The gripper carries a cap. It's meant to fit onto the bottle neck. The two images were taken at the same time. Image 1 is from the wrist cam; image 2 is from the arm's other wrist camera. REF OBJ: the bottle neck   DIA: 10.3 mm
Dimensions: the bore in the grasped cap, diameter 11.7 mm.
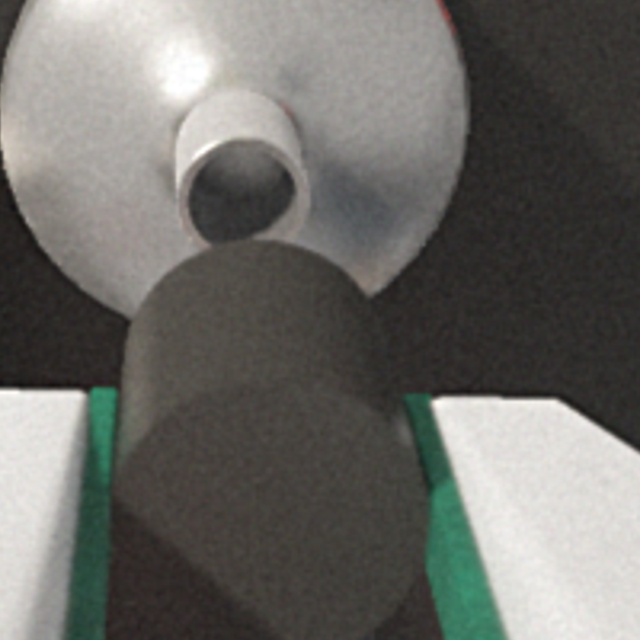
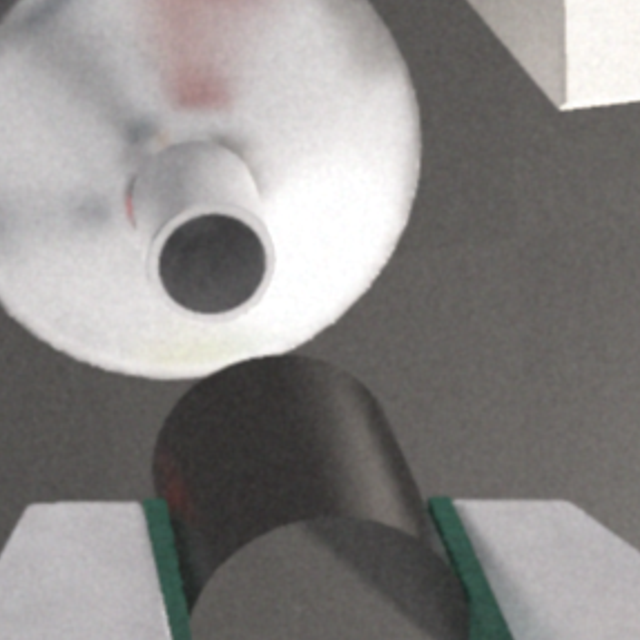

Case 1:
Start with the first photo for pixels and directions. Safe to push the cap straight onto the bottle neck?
Yes. It's lined up and straight, so guide it straight on.

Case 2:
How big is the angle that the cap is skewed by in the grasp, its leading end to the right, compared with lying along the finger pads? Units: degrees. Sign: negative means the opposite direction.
0
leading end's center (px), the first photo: [255, 362]
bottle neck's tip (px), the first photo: [242, 202]
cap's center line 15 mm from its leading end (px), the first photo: [264, 471]
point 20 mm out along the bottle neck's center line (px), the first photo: [252, 289]
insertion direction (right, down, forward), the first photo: [0.00, -0.40, 0.92]
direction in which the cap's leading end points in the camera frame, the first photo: [0.00, -0.40, 0.92]
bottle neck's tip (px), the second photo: [212, 264]
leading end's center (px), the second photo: [273, 463]
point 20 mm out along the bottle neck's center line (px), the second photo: [243, 372]
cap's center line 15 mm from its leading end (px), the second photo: [310, 584]
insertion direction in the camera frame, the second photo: [-0.03, -0.38, 0.92]
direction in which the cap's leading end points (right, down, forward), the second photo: [-0.03, -0.38, 0.92]
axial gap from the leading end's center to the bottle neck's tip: 33 mm
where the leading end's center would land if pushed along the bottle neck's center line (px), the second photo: [215, 266]
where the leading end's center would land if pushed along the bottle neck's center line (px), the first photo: [239, 199]
